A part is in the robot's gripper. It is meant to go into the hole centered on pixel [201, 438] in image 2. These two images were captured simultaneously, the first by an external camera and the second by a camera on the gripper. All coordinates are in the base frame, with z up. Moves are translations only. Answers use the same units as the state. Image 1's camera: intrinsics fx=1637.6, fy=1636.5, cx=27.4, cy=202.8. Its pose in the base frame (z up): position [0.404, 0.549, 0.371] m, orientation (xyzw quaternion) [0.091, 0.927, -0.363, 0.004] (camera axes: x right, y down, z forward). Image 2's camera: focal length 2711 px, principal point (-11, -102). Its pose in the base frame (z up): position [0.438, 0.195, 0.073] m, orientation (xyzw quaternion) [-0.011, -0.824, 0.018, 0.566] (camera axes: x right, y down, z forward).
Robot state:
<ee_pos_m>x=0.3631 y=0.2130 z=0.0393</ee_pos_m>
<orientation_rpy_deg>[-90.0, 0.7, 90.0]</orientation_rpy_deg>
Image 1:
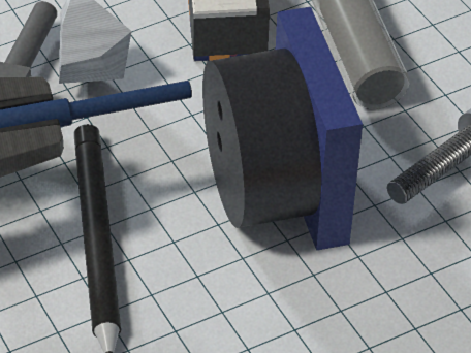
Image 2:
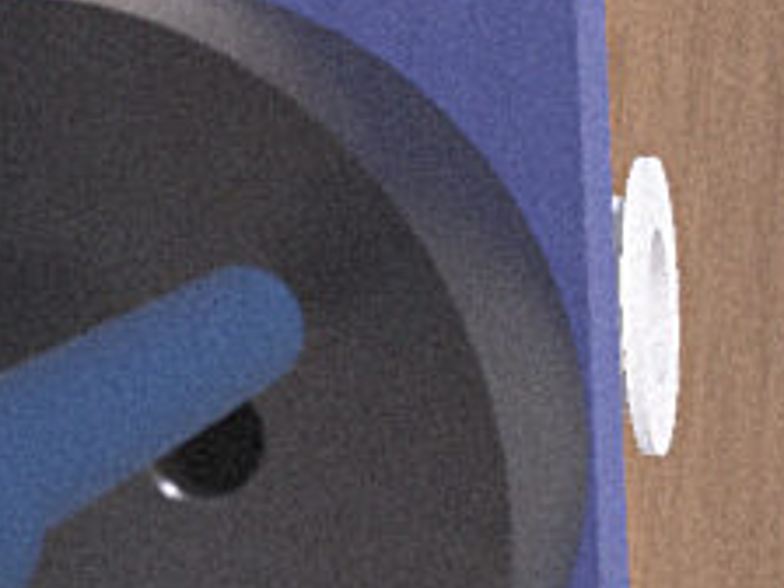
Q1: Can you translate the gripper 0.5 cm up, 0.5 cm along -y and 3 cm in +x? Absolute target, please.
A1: x=0.3931 y=0.2080 z=0.0443
